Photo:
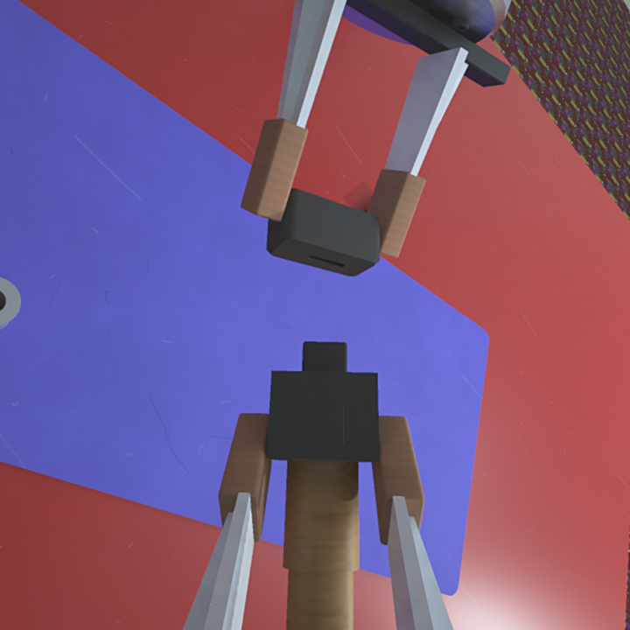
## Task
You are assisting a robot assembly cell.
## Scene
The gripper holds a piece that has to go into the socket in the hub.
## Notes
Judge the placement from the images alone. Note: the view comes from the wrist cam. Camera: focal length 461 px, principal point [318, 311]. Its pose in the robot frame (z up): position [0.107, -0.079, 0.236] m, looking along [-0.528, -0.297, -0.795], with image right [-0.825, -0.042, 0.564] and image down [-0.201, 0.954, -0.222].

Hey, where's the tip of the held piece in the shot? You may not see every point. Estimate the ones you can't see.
[324, 342]

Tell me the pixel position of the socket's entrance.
[326, 261]

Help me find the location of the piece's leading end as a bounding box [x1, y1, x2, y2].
[304, 341, 345, 343]

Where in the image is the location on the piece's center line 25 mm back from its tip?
[323, 431]

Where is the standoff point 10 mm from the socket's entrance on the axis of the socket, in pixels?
[326, 290]

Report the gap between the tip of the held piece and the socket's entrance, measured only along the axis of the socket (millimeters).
28.1

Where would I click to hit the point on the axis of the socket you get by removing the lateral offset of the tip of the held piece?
[325, 347]

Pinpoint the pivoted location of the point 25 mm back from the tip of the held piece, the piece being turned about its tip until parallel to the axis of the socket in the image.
[323, 431]

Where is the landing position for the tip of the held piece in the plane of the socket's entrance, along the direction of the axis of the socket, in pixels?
[326, 254]

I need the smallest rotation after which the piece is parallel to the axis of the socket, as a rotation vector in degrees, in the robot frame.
[0, 0, 0]

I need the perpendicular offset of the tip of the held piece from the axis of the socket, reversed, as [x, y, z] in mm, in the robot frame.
[-3.0, 0.1, -4.2]

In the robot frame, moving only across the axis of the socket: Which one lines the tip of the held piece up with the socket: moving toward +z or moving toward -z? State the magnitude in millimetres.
4.2 mm -z

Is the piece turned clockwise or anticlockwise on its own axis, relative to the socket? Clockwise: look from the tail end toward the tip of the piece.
Anticlockwise

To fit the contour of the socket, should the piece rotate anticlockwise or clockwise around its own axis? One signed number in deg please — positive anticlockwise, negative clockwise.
-31

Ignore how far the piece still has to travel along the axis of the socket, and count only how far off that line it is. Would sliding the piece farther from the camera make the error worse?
No

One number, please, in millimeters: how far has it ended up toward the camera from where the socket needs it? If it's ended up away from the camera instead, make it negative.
+5.1 mm

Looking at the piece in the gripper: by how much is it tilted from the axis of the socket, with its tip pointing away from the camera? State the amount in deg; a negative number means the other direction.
0

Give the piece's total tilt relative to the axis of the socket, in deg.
0
